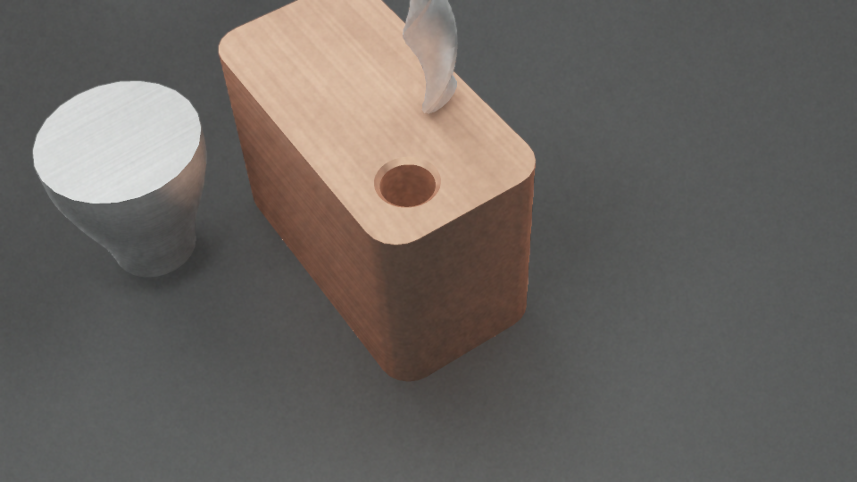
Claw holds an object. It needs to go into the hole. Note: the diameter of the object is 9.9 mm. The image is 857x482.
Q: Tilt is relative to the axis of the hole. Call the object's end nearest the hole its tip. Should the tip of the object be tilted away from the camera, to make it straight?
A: No
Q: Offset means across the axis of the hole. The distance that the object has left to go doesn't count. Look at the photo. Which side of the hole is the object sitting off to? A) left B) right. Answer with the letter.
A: B
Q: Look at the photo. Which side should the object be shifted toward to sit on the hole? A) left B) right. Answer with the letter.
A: A
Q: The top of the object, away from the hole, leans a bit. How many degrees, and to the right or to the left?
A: 5° to the left
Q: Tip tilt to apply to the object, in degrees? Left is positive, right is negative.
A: +5°
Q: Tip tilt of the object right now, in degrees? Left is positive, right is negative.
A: -5°
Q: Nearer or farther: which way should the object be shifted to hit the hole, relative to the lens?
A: Nearer
